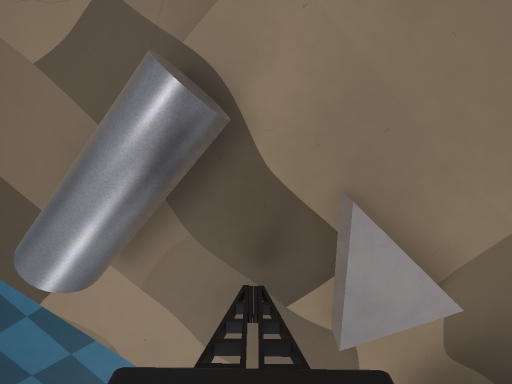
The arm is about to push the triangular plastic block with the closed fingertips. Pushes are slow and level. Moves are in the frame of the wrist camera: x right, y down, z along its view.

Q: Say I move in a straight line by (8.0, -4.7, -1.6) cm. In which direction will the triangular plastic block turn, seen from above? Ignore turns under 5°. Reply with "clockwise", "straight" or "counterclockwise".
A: clockwise
